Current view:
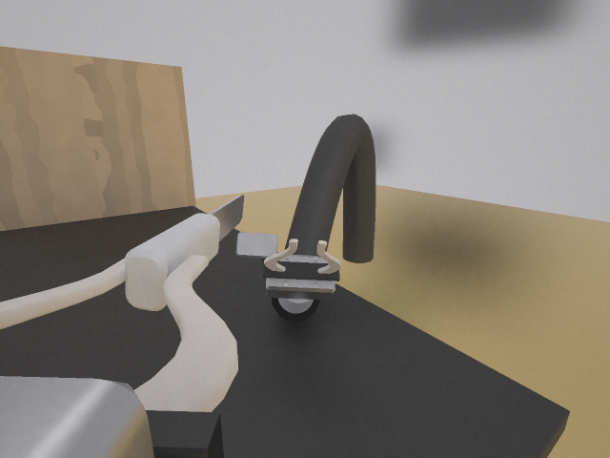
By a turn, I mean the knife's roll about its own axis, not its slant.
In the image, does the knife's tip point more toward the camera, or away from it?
Away

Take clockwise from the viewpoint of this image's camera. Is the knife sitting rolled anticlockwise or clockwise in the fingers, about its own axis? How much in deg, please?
Clockwise, 8.3°
